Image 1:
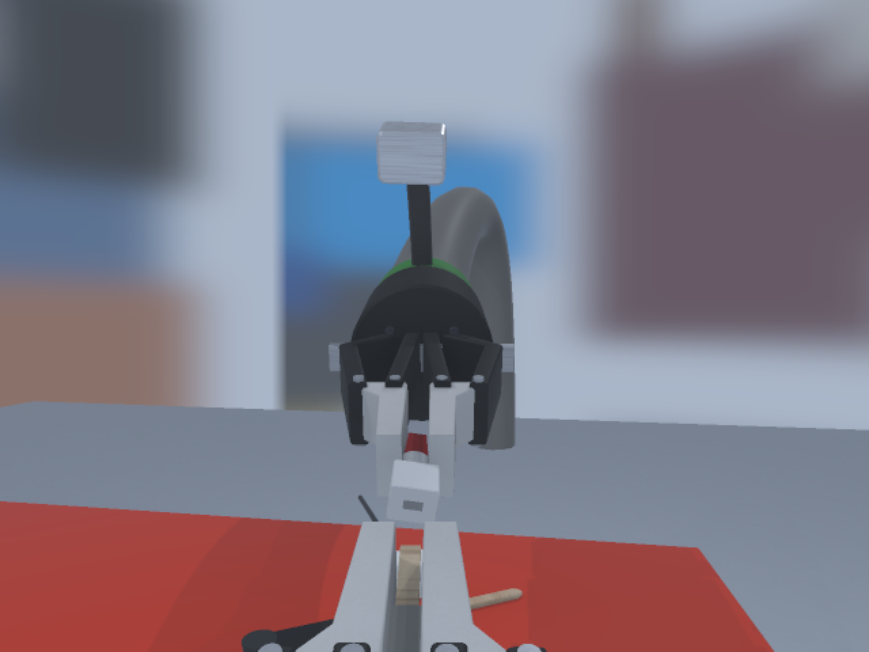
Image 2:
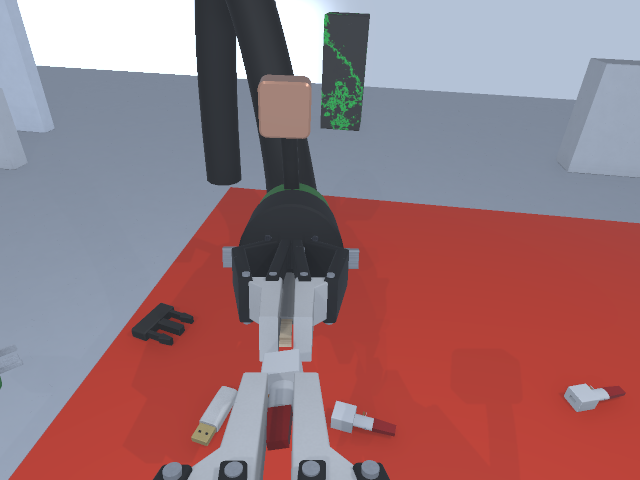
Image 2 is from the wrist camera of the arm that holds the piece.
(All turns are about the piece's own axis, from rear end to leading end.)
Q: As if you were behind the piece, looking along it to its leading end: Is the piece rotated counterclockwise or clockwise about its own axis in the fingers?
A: Counterclockwise
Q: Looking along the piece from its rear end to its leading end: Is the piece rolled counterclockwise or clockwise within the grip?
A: Counterclockwise
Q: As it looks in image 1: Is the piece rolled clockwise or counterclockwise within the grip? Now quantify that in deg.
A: Clockwise, 9°
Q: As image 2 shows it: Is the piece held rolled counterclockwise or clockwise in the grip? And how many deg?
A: Counterclockwise, 9°
